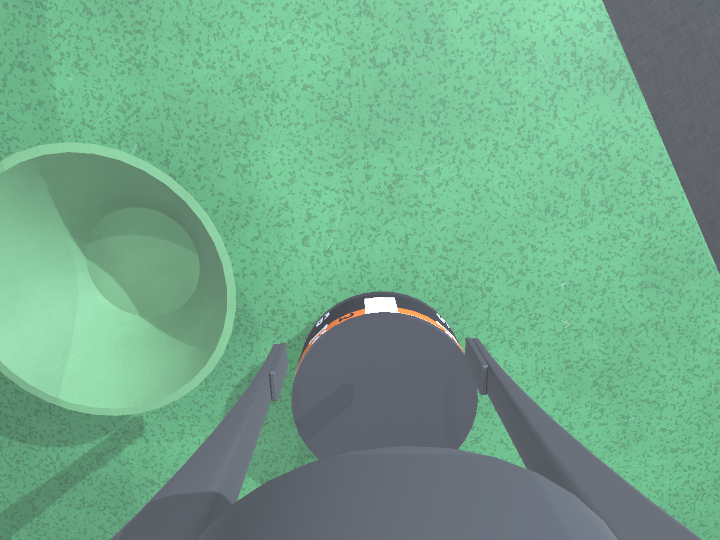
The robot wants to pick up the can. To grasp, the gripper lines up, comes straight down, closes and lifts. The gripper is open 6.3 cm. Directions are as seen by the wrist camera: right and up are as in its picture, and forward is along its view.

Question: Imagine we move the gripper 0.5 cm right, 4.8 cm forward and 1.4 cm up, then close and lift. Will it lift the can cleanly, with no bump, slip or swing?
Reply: No.

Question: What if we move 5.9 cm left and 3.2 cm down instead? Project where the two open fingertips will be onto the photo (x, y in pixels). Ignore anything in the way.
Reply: [120, 444] and [298, 439]

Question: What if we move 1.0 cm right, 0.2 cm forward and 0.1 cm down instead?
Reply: [315, 357] and [490, 352]

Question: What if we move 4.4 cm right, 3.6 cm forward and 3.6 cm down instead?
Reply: [400, 423] and [545, 418]

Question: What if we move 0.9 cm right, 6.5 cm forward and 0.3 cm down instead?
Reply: [327, 335] and [453, 331]
